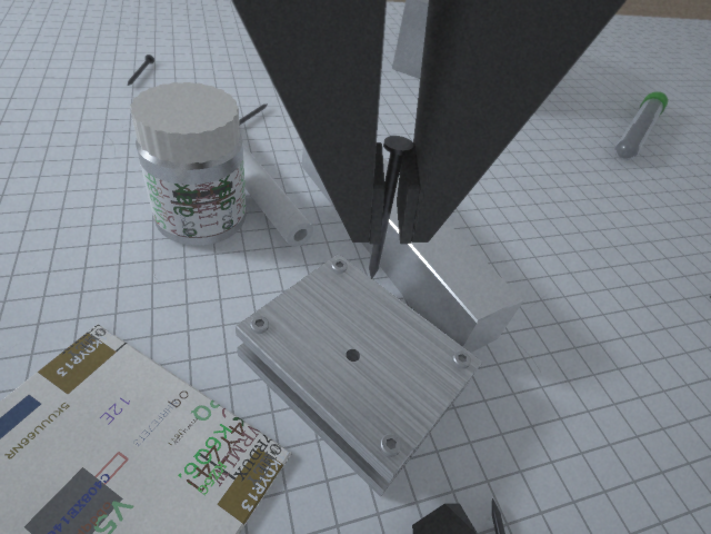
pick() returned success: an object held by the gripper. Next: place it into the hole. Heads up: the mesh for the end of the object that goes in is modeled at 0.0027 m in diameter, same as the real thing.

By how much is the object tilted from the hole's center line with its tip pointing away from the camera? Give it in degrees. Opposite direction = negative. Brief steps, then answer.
If it were straight, the object would be seen about 42° from end-on
It's seen about 45° from end-on
Its tail end leans 45 - 42 = 3° further from the camera, so its tip points nearer to the camera
So: -3
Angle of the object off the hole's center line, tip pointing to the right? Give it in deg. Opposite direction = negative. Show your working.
Tip at [371, 278]
30 mm back along its center line: [391, 179]
If it were straight, that would be at [396, 185]
The difference has a component of 5.9 px to the left
At about 4.8 px/mm, that's 5.9 / 4.8 = 1.2 mm
Its tail end leans asin(1.2 / 30) = 2° that way, so its tip points to the right
So: 2
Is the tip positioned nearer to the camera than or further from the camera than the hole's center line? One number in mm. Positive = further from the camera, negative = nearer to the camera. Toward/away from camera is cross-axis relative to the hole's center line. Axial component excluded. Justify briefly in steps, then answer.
Tip at [371, 278], hole at [353, 355]
Gap along the axis ≈ 37.6 mm
Pushed straight in, it lands at [351, 355]
Its miss has a component of 0.8 px nearer to the camera
Scale that way ≈ 2.74 px/mm
Offset = 0.8 / 2.74 = 0.3 mm
So: -0.3
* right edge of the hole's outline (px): [360, 357]
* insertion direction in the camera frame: [-0.14, 0.68, 0.72]
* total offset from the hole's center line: 0.5 mm
